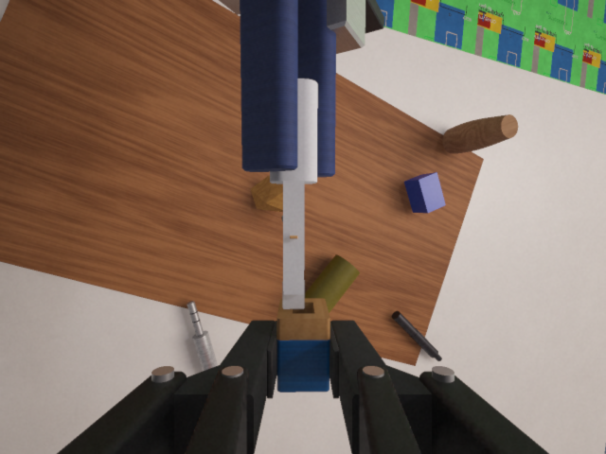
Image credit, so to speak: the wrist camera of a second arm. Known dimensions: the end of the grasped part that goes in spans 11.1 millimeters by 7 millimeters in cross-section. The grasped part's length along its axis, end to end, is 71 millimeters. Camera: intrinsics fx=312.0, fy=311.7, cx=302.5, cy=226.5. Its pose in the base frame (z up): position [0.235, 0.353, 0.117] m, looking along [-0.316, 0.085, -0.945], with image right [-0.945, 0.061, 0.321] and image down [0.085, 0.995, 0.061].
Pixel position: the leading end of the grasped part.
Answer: (293, 303)
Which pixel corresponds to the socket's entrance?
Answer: (303, 307)
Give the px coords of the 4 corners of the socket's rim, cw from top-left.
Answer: (292, 302), (313, 302), (314, 313), (291, 313)
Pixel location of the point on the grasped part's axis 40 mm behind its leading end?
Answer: (293, 185)
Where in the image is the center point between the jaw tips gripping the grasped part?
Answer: (292, 173)
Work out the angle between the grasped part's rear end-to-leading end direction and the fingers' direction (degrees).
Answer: 0.0°
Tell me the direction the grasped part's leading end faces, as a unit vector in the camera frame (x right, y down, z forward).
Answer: [0.00, 1.00, 0.08]
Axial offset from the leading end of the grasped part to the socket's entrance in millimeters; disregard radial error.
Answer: 1.5 mm
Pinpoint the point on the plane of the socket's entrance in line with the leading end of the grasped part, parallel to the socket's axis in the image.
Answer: (293, 308)
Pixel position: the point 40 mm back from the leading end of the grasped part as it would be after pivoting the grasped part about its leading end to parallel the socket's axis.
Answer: (293, 185)
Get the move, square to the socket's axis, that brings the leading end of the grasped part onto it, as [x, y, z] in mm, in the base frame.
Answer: [-3.2, 0.2, 0.5]
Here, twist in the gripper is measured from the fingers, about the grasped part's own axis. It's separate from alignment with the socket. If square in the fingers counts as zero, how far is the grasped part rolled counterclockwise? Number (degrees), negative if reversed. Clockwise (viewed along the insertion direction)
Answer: 31.4
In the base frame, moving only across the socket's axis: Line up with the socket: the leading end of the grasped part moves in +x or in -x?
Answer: -x
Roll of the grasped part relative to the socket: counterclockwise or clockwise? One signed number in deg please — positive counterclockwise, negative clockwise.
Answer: 1.3
